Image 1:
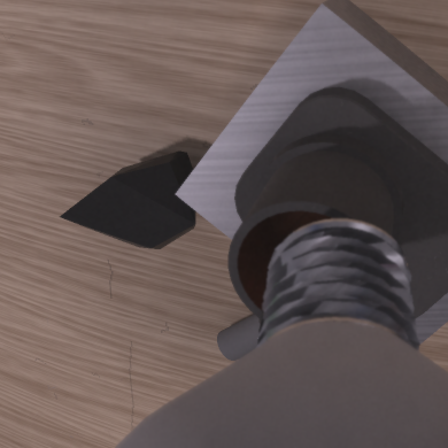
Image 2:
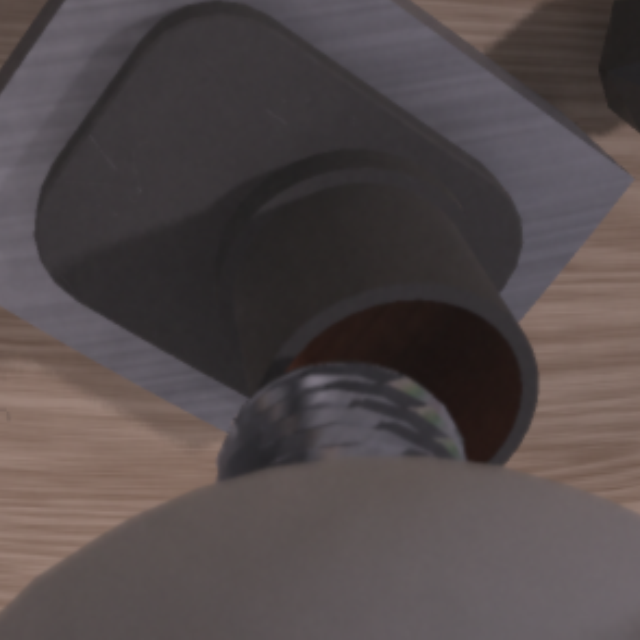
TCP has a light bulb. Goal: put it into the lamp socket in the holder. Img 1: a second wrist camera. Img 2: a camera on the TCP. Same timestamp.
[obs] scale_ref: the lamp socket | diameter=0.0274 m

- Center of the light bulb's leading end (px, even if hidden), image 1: (339,271)
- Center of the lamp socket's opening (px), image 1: (305,274)
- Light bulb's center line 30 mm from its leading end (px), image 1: (335,401)
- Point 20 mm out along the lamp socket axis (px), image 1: (282,336)
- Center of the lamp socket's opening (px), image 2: (400,409)
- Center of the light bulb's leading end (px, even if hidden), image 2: (341,463)
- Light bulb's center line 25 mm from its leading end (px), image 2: (354,599)
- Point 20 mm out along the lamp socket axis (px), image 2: (447,525)
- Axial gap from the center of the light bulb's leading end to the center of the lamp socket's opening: 0.0036 m
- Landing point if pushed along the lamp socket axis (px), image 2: (335,443)
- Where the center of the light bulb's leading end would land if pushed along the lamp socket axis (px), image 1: (342,261)

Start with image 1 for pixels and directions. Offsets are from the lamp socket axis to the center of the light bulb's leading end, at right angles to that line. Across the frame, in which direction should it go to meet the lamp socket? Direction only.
left

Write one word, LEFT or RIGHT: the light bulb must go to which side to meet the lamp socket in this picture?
LEFT

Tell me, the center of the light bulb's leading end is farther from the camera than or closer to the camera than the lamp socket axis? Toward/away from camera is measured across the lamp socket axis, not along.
Closer

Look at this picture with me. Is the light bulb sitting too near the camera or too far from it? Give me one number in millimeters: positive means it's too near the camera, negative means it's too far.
+5.2 mm

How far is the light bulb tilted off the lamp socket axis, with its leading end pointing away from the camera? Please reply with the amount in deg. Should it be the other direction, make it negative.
-6.3

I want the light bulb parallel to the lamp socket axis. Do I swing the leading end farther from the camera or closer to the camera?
Farther

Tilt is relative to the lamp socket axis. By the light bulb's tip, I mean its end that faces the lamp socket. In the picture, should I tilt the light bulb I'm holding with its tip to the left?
No
